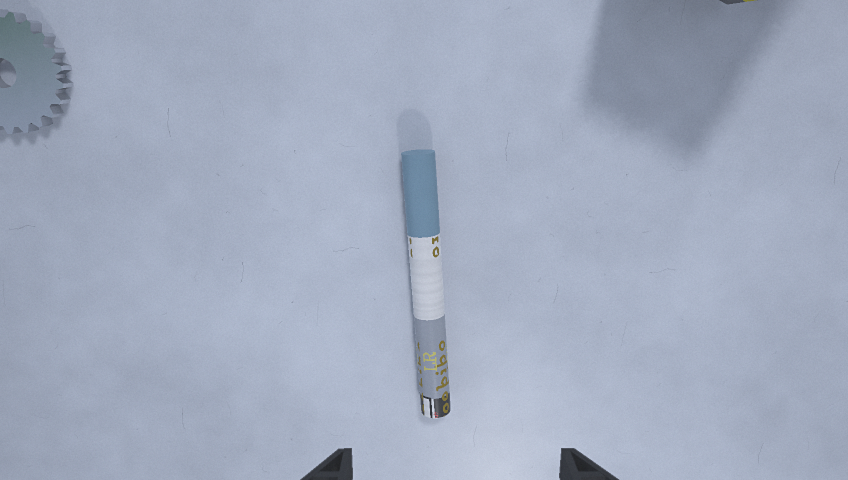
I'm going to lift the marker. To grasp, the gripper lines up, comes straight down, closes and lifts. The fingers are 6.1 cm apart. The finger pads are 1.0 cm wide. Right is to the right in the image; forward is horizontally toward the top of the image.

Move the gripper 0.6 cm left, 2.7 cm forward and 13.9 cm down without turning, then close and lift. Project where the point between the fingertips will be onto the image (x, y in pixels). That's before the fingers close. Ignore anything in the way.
[429, 236]

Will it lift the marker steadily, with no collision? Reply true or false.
true
